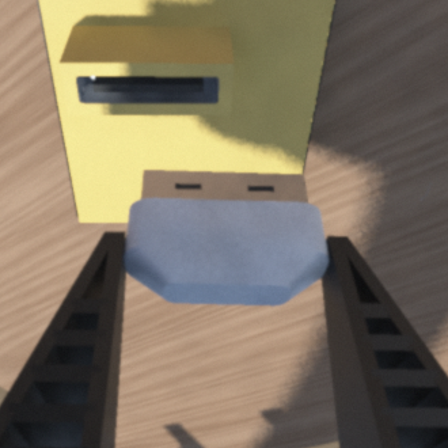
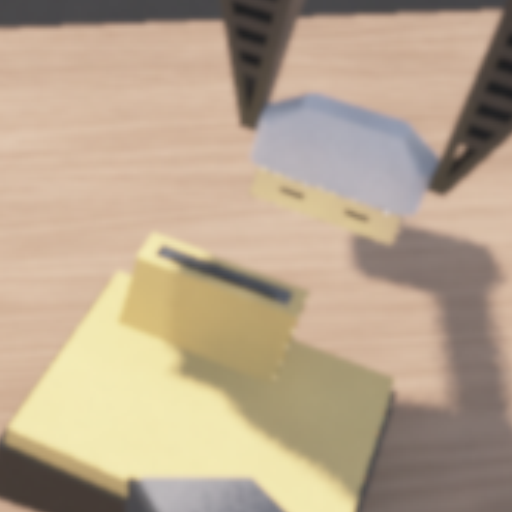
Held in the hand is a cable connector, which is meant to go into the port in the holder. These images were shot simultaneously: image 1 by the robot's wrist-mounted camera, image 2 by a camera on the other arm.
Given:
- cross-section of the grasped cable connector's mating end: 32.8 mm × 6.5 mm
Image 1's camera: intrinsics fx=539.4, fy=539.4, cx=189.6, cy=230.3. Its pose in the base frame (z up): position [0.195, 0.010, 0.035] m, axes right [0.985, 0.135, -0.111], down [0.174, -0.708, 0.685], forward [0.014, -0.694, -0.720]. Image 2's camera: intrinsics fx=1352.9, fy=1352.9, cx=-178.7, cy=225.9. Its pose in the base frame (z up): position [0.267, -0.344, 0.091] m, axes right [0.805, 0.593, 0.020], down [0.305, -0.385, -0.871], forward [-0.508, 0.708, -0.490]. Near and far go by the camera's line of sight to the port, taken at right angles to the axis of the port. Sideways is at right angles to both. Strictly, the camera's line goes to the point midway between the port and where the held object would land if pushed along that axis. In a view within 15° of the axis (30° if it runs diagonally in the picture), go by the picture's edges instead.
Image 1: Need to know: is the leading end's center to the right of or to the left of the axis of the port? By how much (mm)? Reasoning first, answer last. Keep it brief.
Leading end at x=222, y=181, port at x=148, y=90
Gap along the axis ≈ 27.4 mm
Pushed straight in, it lands at x=217, y=111
Its miss has a component of 69.5 px right
Scale that way ≈ 4.16 px/mm
Offset = 69.5 / 4.16 = 16.7 mm
Answer: 16.7 mm right
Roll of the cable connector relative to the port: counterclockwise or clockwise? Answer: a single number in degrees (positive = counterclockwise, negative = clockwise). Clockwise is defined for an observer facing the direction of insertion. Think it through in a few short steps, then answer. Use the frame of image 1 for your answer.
Across its leading end, its midline runs from x=143, y=179 to x=301, y=184
Matched to the port, that would run from x=143, y=180 to x=301, y=182
So it's rolled about 1° clockwise
Answer: -1
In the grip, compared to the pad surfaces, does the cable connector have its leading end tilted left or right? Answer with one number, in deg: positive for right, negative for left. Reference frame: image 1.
+1
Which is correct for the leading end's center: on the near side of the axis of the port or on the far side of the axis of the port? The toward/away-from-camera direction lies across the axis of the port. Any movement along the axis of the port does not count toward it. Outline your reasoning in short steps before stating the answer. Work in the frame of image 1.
Image 1: leading end at x=222, y=181, port at x=148, y=90
Image 2: leading end at x=322, y=212, port at x=223, y=273
Let g be the gap along the axis, d the offset away from image 1's camera, and s the offset to the right in image 1
s ≈ 16.7 mm
In image 1 it looks 16.3 mm out along the axis: 0.49 g + 0.87 d - 0.11 s = 16.3
In image 2 it looks 20.0 mm out along the axis: 0.86 g - 0.5 d - 0.05 s = 20.0
Solving: g = 27.4 mm, d = 5.4 mm
Answer: Far side
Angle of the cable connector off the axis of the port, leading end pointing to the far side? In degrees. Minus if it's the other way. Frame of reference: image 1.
-9
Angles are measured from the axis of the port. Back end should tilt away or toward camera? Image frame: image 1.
toward
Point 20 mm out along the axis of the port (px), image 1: x=143, y=138
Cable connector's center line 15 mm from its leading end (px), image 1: x=224, y=239
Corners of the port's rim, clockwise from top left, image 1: x=75, y=75, x=219, y=76, x=218, y=104, x=79, y=103
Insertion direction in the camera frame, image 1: [0.00, -0.69, 0.72]
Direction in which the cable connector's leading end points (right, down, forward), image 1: [0.01, -0.80, 0.61]
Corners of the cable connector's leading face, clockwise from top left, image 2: x=255, y=180, x=399, y=230, x=392, y=246, x=247, y=194
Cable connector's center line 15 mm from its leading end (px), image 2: x=340, y=159
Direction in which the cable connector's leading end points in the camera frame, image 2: [-0.03, 0.76, 0.64]
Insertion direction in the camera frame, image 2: [-0.12, 0.84, 0.53]
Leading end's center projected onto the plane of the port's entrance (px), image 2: x=285, y=310
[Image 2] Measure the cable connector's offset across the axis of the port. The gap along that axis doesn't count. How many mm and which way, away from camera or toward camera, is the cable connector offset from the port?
6.8 mm toward the camera.
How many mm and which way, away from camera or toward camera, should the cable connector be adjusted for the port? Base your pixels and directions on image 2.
6.8 mm away from the camera.
